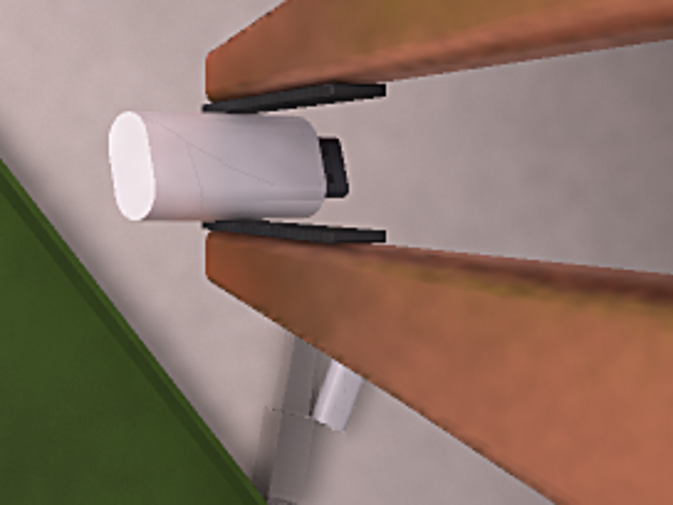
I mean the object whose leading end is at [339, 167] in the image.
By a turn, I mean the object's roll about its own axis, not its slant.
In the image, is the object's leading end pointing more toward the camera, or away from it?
away
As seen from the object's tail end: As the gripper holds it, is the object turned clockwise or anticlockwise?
anticlockwise
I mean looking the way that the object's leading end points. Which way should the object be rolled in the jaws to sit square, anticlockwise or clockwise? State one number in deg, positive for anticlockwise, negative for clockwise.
-14
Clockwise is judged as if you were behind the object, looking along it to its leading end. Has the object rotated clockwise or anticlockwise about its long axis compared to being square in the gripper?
anticlockwise
